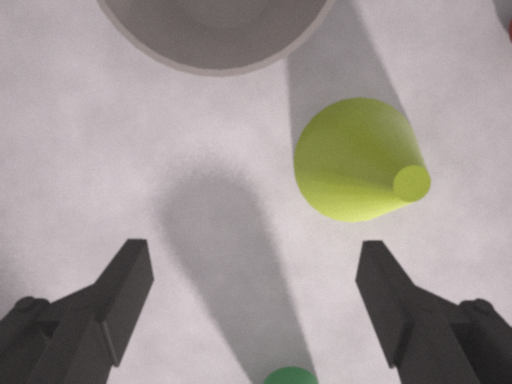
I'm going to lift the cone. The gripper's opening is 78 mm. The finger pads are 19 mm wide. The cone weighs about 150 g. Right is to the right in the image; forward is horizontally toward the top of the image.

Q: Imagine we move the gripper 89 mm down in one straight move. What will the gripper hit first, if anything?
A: The cone

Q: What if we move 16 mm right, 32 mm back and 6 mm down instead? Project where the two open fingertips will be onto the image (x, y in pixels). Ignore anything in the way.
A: (200, 326) and (387, 327)

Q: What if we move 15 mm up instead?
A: (137, 278) and (372, 279)

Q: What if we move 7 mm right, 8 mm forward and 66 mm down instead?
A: (198, 198) and (334, 199)

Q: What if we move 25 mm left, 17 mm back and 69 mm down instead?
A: (147, 237) and (278, 238)

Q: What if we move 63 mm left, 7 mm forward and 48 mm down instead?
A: (58, 208) and (208, 209)

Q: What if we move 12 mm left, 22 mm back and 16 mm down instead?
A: (138, 290) and (316, 291)

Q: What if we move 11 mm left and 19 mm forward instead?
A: (117, 211) and (331, 213)

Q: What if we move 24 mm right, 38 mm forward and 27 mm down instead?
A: (220, 152) and (399, 153)
